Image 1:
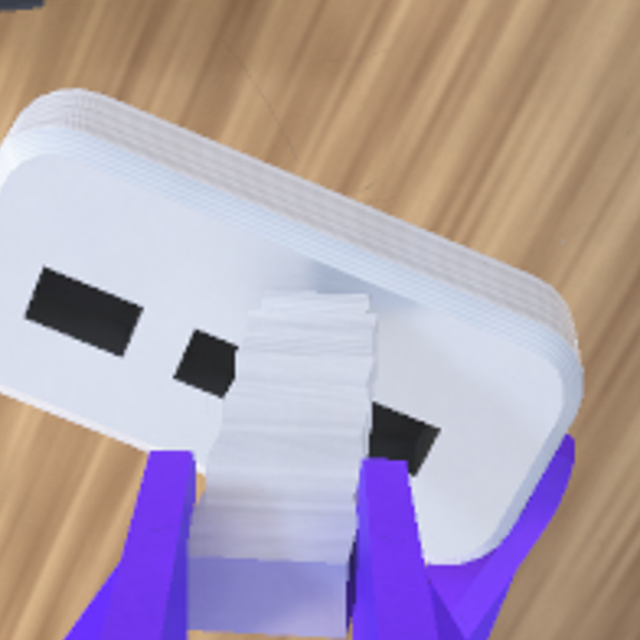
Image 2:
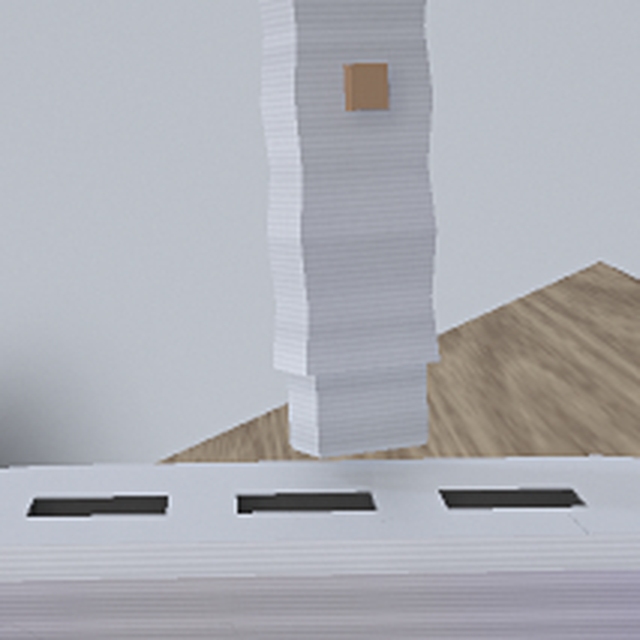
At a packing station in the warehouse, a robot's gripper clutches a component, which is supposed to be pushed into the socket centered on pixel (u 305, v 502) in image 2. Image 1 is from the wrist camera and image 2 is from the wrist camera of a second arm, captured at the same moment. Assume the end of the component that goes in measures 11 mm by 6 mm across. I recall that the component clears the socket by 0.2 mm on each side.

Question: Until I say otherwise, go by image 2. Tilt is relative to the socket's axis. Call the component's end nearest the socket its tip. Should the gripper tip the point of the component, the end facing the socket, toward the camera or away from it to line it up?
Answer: Away from it
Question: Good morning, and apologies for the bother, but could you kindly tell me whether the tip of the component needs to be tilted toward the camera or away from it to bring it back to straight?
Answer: Away
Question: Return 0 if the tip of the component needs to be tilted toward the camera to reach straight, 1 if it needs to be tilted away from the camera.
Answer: 1
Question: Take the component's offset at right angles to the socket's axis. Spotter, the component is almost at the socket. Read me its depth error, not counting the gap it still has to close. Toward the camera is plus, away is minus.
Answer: -11.1 mm
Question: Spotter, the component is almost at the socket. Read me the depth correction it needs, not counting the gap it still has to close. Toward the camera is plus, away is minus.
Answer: +11.1 mm
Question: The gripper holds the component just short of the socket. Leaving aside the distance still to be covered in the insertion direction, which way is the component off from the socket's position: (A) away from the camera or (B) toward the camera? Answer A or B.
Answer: A
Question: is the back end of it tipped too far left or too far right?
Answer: left
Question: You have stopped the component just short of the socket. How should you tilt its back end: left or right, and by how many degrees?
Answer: Right, 2°
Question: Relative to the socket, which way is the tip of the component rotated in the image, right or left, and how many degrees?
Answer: Right, 2 degrees
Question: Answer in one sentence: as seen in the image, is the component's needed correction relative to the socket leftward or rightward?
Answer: Its needed correction is leftward.
